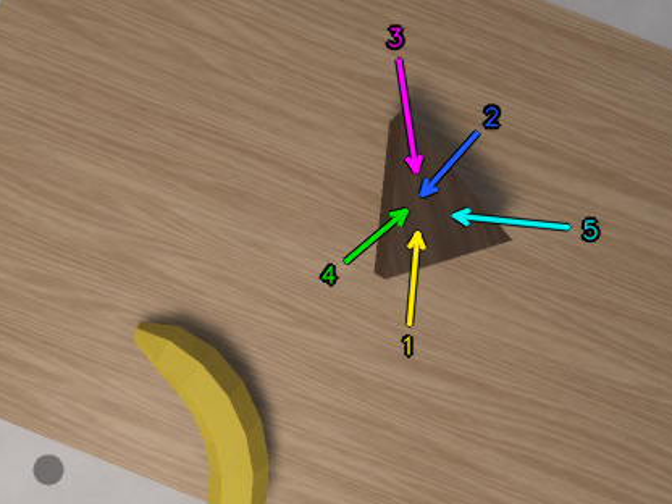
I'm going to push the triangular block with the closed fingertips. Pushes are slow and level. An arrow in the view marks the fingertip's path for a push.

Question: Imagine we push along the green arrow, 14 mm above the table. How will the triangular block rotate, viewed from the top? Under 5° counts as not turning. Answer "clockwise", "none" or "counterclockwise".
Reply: none
